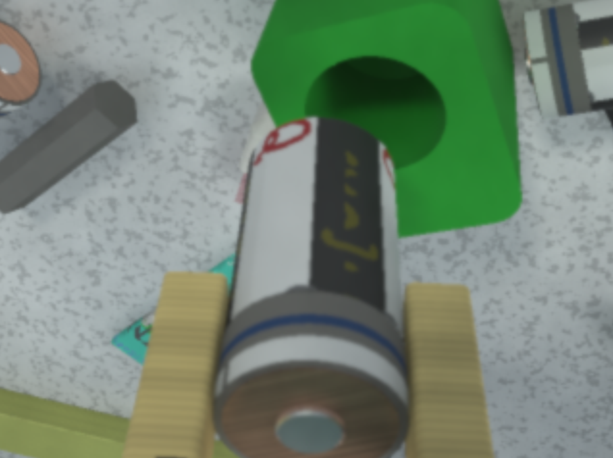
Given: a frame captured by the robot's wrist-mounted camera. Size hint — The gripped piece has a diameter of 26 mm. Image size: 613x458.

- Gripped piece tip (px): [320, 173]
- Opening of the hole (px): [374, 115]
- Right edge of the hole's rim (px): [444, 129]
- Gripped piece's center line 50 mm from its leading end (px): [310, 425]
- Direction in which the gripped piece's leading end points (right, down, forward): [0.04, -0.56, 0.83]
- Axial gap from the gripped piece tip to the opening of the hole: 20.6 mm
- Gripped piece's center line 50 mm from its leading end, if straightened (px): [263, 418]
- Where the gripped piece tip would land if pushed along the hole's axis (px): [336, 107]
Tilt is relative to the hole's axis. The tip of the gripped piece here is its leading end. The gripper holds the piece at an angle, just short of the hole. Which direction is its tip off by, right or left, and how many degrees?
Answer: Left, 7 degrees
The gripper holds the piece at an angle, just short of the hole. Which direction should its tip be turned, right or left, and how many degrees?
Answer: Right, 7 degrees
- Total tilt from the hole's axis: 7°
